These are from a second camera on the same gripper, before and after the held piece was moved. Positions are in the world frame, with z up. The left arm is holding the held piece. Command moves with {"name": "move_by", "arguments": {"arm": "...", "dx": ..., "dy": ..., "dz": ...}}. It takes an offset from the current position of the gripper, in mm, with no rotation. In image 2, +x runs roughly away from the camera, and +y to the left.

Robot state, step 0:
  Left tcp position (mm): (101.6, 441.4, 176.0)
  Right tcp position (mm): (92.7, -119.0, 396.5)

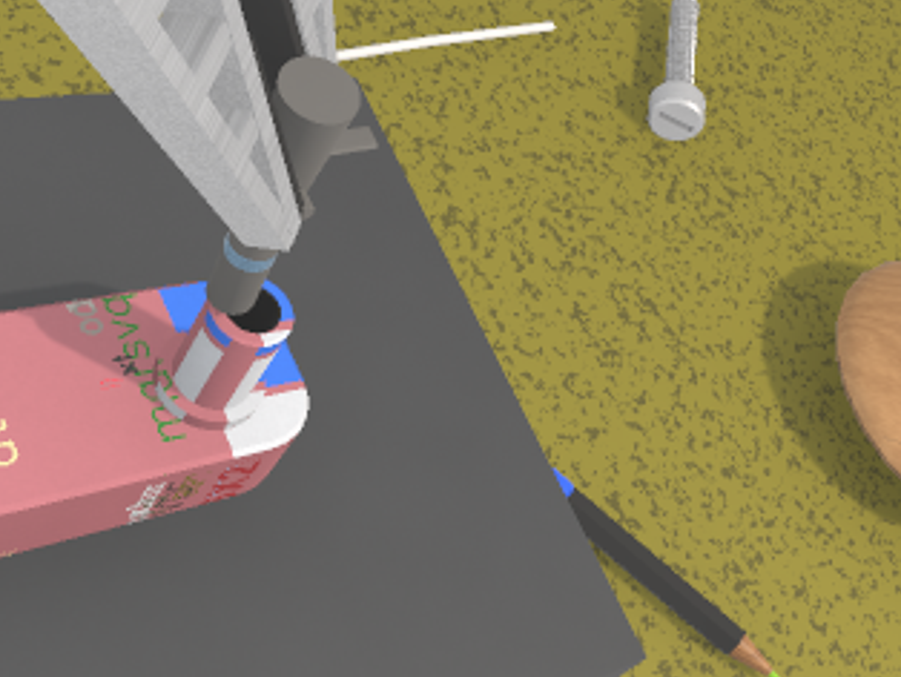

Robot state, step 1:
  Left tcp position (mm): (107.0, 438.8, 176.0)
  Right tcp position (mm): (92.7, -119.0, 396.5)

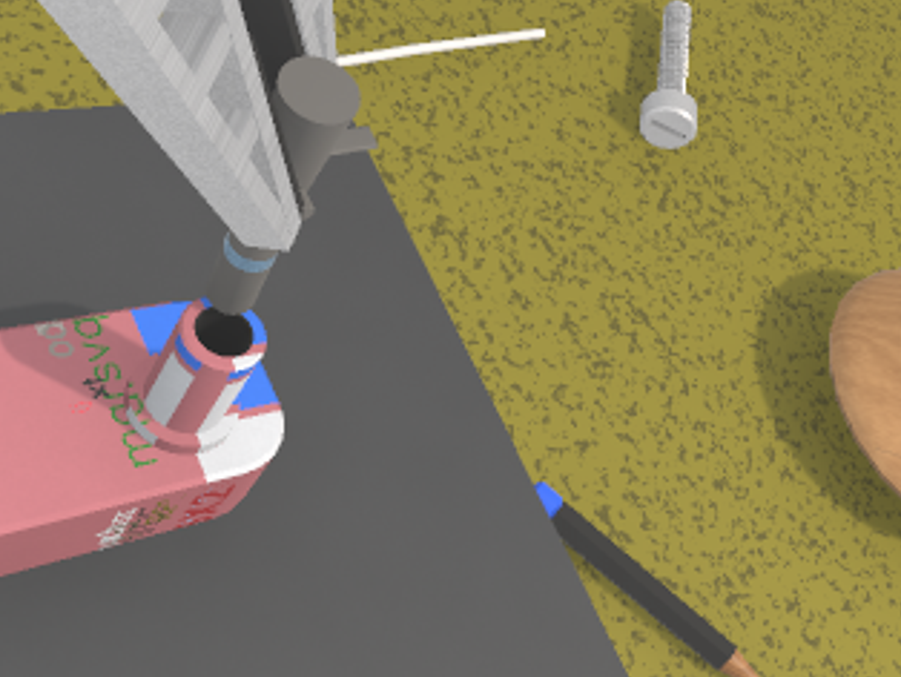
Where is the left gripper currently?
(107.0, 438.8, 176.0)
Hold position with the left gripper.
{"name": "move_by", "arguments": {"arm": "left", "dx": 0.0, "dy": 0.0, "dz": 0.0}}
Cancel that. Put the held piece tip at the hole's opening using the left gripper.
{"name": "move_by", "arguments": {"arm": "left", "dx": -4.7, "dy": -1.0, "dz": -1.9}}
